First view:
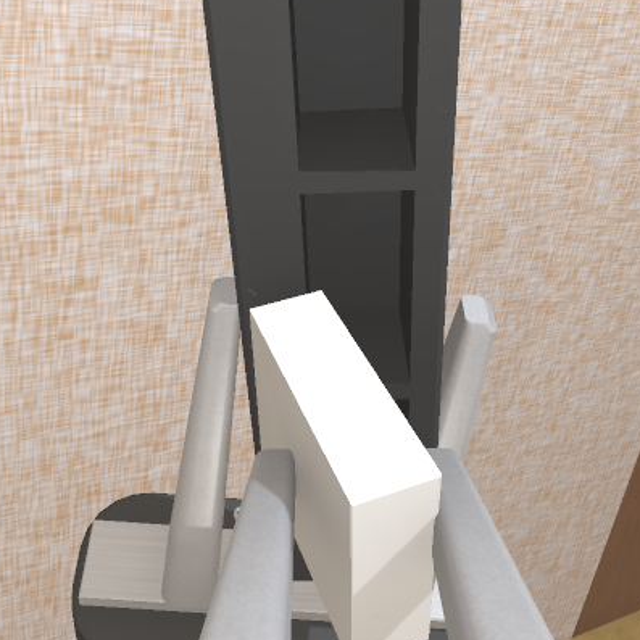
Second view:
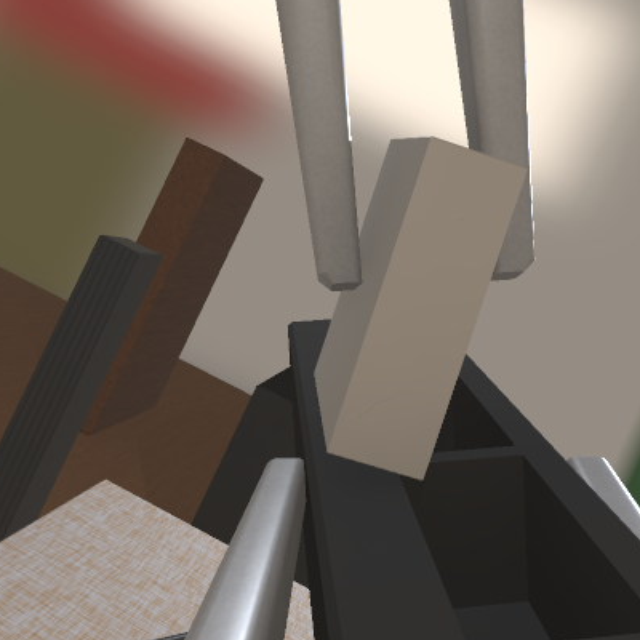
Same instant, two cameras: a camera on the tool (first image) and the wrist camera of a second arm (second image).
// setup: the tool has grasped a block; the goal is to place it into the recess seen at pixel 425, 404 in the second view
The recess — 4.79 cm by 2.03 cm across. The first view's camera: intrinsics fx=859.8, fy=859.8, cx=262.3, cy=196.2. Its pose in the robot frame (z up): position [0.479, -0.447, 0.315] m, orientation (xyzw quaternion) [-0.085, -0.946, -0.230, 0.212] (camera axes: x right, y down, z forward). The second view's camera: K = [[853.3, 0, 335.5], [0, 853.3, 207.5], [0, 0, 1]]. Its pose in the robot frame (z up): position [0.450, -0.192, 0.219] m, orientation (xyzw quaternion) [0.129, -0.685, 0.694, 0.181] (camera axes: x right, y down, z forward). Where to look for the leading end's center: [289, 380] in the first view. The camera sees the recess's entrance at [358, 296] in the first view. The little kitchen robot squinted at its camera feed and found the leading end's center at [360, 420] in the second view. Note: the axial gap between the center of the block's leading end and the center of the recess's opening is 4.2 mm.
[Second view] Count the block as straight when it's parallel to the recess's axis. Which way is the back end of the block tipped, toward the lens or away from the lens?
Away from the lens

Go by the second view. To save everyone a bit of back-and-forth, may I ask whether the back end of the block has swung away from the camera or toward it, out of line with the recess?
Away

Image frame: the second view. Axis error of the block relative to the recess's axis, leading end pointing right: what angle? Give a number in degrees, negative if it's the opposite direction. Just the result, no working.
-21

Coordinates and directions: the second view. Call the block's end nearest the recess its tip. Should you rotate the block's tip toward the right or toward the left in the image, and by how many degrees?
Toward the right, 21°

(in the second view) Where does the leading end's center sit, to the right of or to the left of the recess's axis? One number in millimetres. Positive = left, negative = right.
11.7

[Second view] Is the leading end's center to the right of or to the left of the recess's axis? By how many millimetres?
left, 11.7 mm

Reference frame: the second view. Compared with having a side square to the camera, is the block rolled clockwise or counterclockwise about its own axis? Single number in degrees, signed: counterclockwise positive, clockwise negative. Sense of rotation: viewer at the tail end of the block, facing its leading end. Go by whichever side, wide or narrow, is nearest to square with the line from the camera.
11

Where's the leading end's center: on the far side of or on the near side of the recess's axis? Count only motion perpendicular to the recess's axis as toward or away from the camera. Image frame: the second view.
near side

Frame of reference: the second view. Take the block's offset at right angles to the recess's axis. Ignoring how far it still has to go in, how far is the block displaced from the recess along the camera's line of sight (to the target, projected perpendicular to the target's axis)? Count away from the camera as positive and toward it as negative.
-19.6 mm

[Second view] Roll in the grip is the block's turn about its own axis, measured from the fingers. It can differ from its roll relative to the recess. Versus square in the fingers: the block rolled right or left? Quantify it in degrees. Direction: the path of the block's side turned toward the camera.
0 degrees

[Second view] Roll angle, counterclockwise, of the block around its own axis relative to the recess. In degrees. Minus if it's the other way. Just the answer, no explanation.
-1

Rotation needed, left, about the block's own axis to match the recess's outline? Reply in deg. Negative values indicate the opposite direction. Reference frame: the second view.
-1
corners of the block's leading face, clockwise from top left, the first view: [248, 308], [321, 289], [325, 442], [262, 462]
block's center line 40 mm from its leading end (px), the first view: [375, 542]
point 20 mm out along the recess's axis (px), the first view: [364, 370]
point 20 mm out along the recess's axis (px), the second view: [420, 300]
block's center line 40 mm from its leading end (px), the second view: [436, 191]
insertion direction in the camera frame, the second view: [0.05, 0.99, 0.09]
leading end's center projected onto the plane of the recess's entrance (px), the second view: [361, 444]
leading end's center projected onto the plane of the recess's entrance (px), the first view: [290, 365]
